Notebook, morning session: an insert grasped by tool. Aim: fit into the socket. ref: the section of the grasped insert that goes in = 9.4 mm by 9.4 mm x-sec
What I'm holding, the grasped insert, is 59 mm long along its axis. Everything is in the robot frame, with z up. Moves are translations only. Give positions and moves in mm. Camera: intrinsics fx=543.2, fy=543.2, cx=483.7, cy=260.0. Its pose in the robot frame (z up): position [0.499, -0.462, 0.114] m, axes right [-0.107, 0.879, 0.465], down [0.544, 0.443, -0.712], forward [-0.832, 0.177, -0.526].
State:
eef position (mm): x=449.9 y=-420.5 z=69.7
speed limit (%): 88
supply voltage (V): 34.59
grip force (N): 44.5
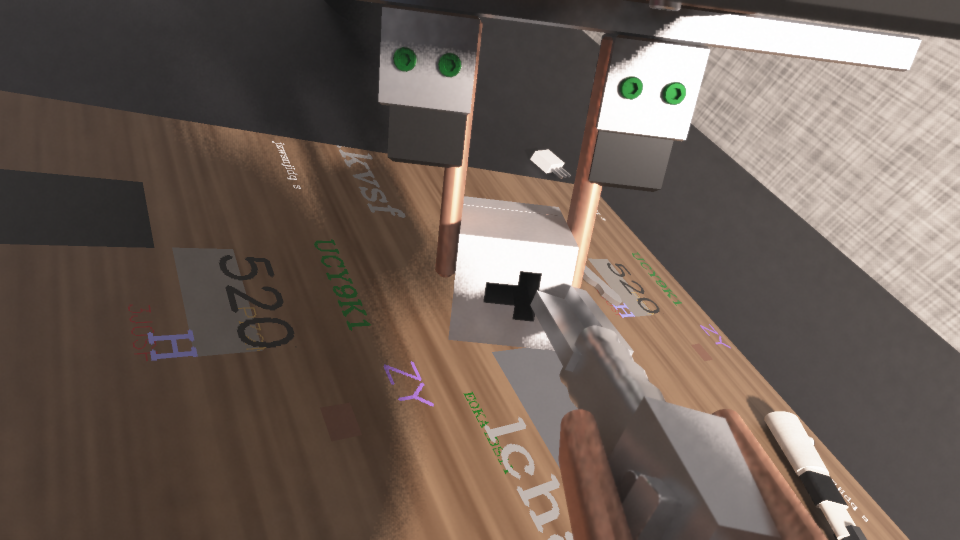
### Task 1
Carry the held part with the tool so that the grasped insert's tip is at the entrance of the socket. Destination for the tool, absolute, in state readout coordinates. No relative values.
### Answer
x=448.4 y=-428.2 z=66.0
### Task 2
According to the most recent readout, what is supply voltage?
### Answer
34.59 V
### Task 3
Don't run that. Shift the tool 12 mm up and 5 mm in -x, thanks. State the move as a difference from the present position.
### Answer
x=-5.0 y=0.0 z=12.0
